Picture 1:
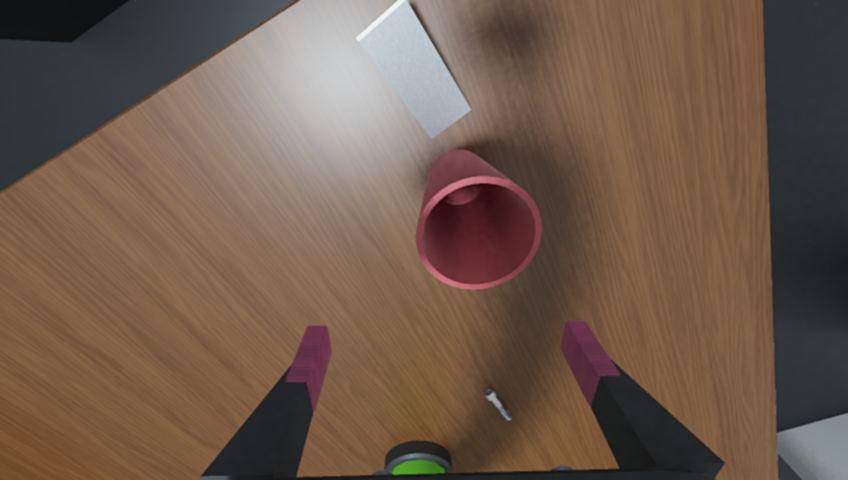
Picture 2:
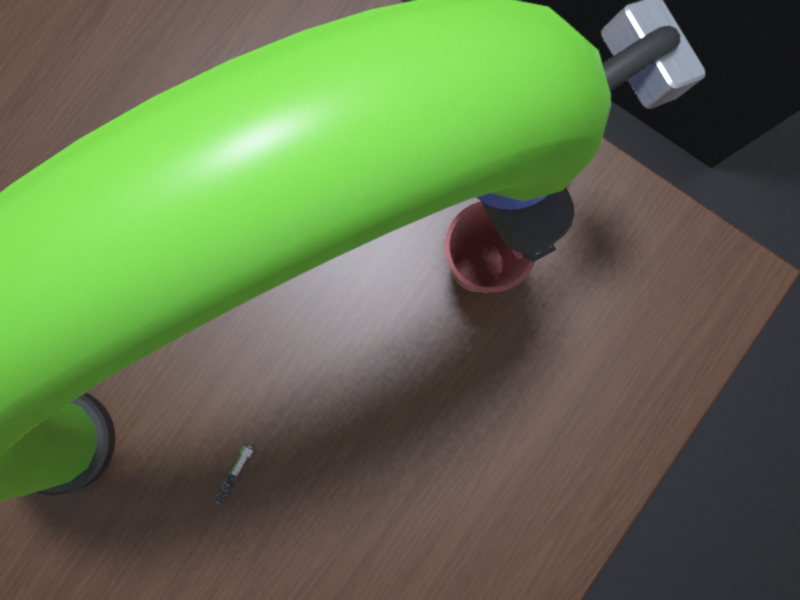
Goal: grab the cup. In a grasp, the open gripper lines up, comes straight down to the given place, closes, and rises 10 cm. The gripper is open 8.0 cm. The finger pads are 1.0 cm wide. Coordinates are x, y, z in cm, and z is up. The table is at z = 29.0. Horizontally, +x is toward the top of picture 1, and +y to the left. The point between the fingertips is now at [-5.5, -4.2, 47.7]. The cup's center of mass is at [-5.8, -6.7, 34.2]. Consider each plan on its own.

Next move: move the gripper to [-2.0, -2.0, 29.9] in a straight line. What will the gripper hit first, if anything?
The cup

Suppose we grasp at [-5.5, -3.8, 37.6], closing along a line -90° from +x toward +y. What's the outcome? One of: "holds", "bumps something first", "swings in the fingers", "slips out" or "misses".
holds

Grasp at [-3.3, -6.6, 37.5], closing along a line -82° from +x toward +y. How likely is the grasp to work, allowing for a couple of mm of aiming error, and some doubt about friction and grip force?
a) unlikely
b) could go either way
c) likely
b

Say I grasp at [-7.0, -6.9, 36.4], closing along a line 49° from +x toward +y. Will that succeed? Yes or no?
No

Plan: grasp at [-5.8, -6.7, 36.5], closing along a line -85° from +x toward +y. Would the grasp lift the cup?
Yes

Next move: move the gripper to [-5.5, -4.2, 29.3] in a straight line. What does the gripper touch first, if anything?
The cup

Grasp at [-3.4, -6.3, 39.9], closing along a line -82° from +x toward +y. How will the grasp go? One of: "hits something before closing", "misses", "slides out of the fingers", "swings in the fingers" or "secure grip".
misses

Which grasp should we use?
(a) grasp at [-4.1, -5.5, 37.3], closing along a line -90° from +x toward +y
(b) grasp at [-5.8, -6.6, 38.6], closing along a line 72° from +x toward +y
(b)

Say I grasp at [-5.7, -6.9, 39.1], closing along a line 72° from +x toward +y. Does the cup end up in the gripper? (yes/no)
yes

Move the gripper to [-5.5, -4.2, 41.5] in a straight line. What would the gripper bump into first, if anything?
Nothing

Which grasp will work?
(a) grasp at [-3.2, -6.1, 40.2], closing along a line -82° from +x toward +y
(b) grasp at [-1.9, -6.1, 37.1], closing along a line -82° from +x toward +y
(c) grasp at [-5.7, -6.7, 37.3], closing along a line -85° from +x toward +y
(c)

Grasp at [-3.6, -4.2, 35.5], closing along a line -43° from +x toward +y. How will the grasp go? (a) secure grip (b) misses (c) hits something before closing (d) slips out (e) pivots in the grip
d

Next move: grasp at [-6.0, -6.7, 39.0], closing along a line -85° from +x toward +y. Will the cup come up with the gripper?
Yes
